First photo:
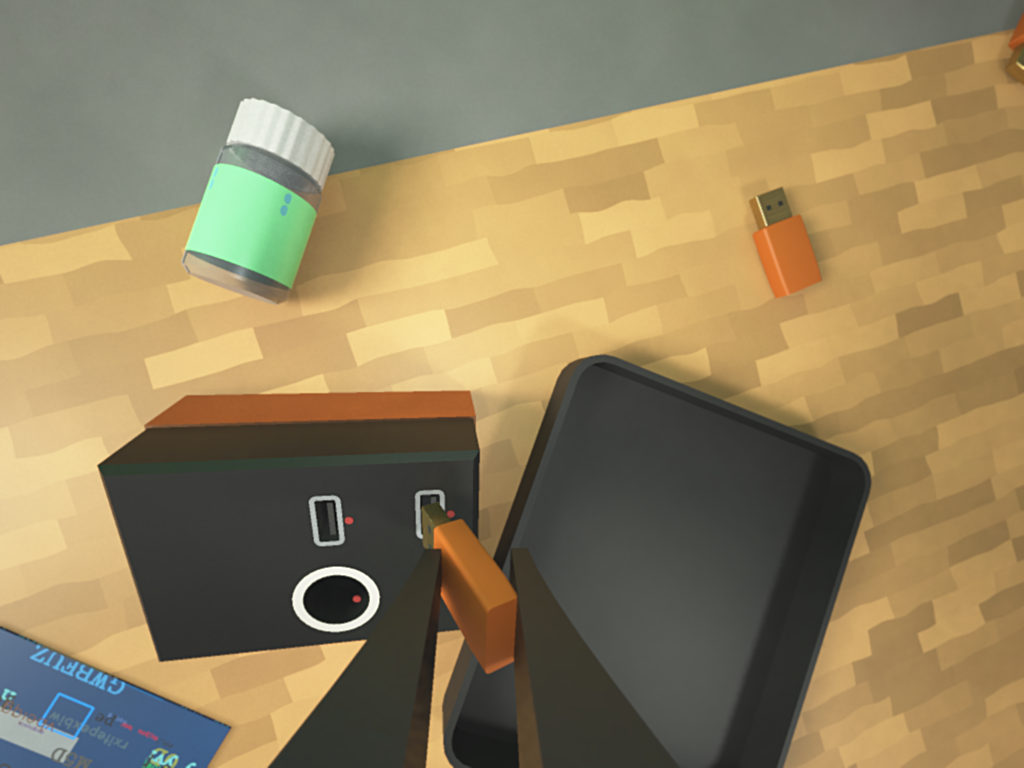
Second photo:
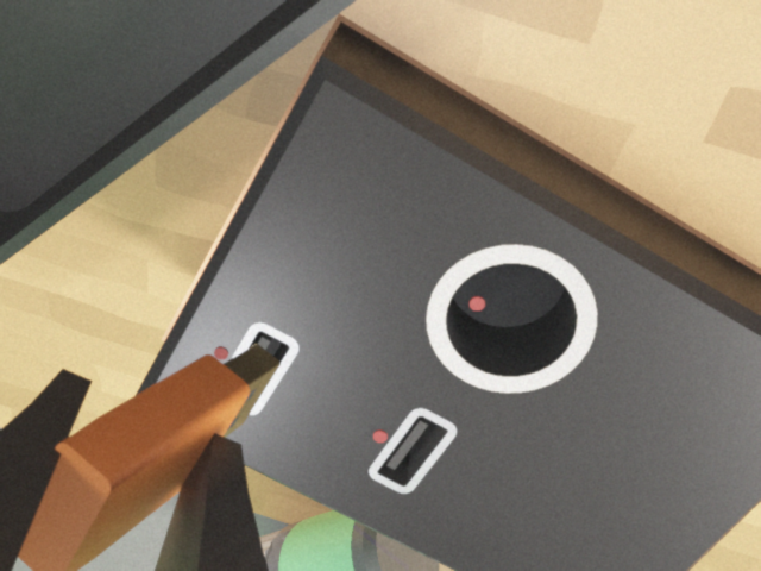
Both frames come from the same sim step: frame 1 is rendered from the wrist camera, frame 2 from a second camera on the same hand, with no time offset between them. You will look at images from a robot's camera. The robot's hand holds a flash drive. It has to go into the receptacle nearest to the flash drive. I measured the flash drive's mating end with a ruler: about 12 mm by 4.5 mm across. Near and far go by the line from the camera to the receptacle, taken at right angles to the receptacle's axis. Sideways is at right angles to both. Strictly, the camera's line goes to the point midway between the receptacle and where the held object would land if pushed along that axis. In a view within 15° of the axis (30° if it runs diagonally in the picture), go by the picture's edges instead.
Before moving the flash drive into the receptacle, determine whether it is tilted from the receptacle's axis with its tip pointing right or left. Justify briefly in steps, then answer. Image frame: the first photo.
Tip at (430, 523)
30 mm back along its center line: (482, 605)
If it were straight, that would be at (429, 616)
The difference has a component of 53.5 px right
At about 5.06 px/mm, that's 53.5 / 5.06 = 10.6 mm
Its back end leans asin(10.6 / 30) = 21° that way, so its tip points left
Answer: left
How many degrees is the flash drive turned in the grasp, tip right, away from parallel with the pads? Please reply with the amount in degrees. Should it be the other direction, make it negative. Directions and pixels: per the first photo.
-26
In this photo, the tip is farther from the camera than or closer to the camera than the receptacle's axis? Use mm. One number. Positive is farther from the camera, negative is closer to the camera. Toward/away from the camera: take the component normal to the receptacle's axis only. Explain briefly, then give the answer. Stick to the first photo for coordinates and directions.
The first photo: tip at (430, 523), receptacle at (430, 514)
The second photo: tip at (250, 383), receptacle at (255, 370)
Let g be the gap along the axis, d the offset away from the first photo's camera, and s the offset to the right in the first photo
s ≈ 0.0 mm
In the first photo it looks 2.1 mm out along the axis: 0.58 g + 0.82 d = 2.1
In the second photo it looks 2.0 mm out along the axis: 0.57 g - 0.81 d - 0.15 s = 2.0
Solving: g = 3.6 mm, d = 0.0 mm
Answer: 0.0
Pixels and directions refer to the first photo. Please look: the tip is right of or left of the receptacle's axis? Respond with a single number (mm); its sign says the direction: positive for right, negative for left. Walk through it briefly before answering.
Tip at (430, 523), receptacle at (430, 514)
Gap along the axis ≈ 3.6 mm
Pushed straight in, it lands at (430, 514)
Its miss has a component of 0.0 px right
Scale that way ≈ 3.86 px/mm
Offset = 0.0 / 3.86 = 0.0 mm
Answer: 0.0
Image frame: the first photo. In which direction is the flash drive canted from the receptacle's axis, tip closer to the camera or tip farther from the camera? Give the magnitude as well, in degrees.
0°
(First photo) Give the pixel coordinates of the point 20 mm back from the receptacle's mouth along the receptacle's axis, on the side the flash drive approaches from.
(430, 567)
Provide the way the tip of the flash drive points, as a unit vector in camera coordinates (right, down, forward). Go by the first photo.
[-0.50, -0.33, 0.80]
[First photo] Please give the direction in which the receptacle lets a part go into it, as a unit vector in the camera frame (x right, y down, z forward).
[-0.17, -0.35, 0.92]
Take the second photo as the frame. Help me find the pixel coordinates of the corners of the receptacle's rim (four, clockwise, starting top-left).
(259, 328), (291, 346), (251, 409), (220, 393)
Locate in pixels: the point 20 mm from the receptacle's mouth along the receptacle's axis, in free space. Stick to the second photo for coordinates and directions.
(222, 458)
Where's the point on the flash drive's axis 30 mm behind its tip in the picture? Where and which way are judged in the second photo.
(111, 479)
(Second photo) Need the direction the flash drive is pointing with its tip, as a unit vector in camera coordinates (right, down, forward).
[0.38, -0.25, 0.89]
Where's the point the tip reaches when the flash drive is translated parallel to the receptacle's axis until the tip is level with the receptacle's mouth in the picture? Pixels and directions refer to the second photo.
(255, 369)
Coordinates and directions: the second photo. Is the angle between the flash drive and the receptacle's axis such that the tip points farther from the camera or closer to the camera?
farther
